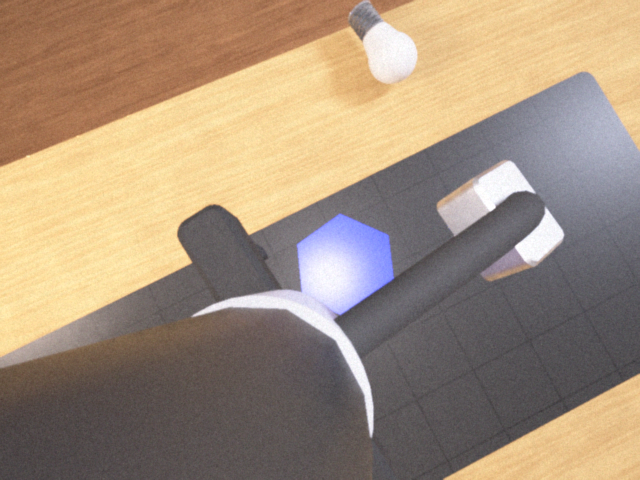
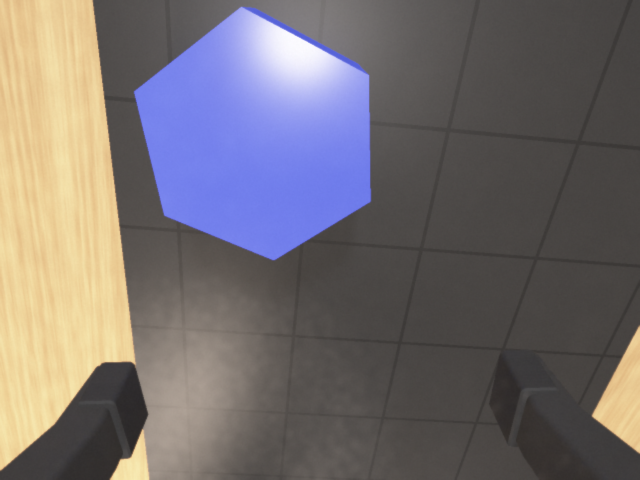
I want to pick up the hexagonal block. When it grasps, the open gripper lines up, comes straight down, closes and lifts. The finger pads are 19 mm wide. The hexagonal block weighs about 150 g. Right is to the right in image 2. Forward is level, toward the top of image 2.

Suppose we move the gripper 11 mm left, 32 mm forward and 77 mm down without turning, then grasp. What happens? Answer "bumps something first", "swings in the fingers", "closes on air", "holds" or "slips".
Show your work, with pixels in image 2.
Open fingertips: [165, 188] and [412, 182]
Their height above the table: 11 mm
Way in: clear.
The fingers overlap it by 25 mm from their tips.
Width at the pads: 73 mm
Once gripped, the pads press on it head-on.
Weight: about 150 g
Center of mass: [264, 136], 23 mm horizontally from the middle of where it's gripped
The pads can hold that.
Answer: holds

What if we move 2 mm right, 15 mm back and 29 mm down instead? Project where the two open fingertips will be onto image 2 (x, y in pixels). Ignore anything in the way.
[181, 358] and [461, 349]

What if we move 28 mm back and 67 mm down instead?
[203, 322] and [428, 316]

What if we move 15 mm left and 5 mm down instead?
[96, 376] and [436, 366]
